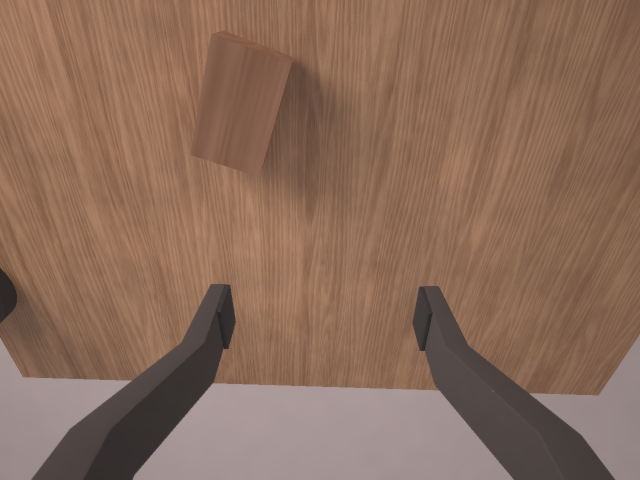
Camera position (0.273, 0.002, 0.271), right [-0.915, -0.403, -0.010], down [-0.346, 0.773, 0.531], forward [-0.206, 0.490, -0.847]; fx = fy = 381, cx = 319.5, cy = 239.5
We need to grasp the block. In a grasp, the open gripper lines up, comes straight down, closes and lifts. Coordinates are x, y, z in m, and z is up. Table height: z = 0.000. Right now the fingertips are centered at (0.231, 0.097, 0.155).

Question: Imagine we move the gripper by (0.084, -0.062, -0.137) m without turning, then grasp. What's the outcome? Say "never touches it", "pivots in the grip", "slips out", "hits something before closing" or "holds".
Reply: slips out

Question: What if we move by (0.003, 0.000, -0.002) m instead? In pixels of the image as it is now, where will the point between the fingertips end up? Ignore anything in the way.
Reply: (317, 299)

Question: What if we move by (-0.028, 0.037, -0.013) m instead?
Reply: (345, 356)
